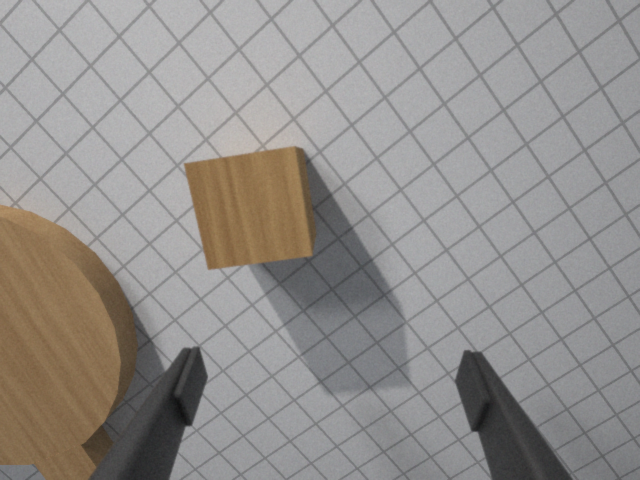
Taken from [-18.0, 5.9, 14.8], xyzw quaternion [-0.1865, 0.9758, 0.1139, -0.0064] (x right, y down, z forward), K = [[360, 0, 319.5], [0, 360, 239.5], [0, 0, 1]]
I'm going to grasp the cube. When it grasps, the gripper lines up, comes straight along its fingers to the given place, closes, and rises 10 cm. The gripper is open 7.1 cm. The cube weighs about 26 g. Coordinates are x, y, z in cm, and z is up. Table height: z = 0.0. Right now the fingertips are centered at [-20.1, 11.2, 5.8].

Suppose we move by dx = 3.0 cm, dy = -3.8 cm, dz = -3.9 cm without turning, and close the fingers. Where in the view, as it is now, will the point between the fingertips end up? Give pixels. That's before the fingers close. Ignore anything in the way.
[291, 186]

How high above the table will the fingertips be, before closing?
1.9 cm

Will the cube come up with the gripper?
Yes.

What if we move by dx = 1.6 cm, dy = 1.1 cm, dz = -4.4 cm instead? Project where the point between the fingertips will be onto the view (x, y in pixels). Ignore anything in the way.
[282, 310]
